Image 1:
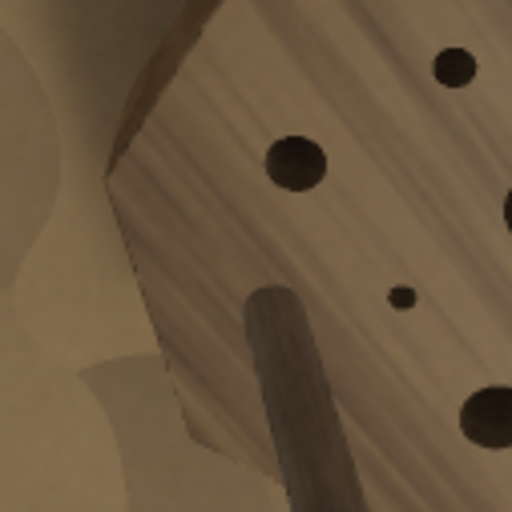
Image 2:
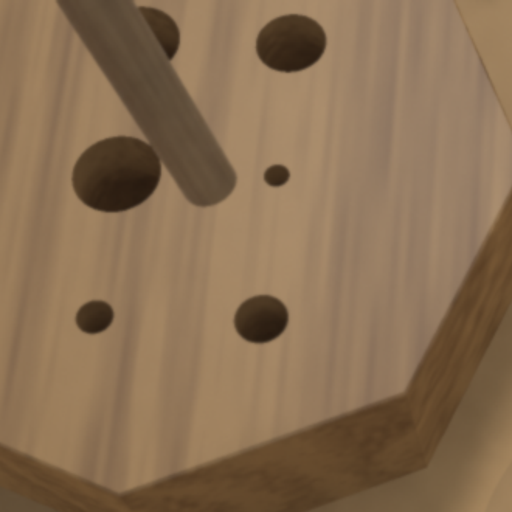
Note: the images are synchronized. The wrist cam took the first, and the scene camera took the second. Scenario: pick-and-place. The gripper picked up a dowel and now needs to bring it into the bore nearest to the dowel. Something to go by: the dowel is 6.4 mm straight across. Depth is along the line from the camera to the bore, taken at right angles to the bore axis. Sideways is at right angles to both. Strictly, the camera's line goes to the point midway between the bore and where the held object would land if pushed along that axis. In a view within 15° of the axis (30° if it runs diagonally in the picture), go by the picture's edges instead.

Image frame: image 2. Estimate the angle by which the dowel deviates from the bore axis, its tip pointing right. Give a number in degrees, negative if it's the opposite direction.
6
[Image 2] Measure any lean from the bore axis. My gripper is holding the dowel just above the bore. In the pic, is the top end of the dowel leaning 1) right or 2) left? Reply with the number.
2
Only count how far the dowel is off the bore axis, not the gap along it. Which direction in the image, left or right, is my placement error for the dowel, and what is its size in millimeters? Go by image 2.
Right, 1 mm
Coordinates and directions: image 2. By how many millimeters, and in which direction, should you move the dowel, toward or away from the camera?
1 mm away from the camera
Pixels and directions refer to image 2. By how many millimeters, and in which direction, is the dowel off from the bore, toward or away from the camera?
1 mm toward the camera
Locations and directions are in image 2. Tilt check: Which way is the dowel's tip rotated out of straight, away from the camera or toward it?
The tip is rotated 9° toward the camera.
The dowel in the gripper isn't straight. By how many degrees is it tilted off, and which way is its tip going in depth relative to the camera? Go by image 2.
9°, tip toward the camera
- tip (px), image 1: (272, 312)
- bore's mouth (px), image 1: (296, 164)
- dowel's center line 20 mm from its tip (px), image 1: (303, 417)
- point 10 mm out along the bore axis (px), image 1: (292, 202)
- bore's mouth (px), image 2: (261, 319)
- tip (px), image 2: (210, 183)
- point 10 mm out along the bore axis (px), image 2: (245, 282)
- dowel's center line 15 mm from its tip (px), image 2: (154, 95)
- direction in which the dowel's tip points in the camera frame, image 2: [0.17, 0.45, 0.88]
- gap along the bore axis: 34 mm
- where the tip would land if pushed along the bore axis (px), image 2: (269, 320)
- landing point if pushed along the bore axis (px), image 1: (287, 167)
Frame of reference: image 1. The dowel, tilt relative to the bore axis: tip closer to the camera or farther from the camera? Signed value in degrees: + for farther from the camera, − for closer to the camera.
2
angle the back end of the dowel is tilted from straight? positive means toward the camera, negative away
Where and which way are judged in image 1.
+2°
